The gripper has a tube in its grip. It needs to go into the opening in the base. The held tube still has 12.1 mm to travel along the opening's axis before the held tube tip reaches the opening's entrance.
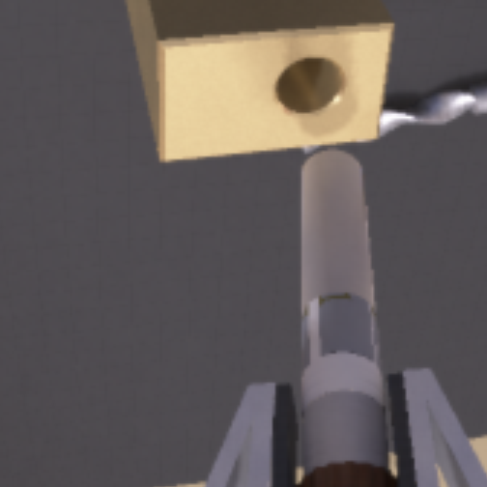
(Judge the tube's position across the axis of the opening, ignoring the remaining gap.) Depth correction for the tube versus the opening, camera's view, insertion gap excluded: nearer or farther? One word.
nearer

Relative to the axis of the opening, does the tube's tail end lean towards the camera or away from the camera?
towards

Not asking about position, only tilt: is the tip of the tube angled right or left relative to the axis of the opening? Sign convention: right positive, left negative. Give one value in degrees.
11

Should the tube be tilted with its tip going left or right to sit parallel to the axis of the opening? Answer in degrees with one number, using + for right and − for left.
-11
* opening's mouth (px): (310, 87)
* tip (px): (331, 173)
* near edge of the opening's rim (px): (299, 62)
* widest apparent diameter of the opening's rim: 68 px
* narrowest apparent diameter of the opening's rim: 53 px
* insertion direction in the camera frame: [-0.31, -0.62, 0.72]
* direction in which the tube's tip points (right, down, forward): [-0.08, -0.53, 0.85]
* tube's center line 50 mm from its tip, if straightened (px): (422, 388)
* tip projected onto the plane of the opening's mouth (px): (314, 132)
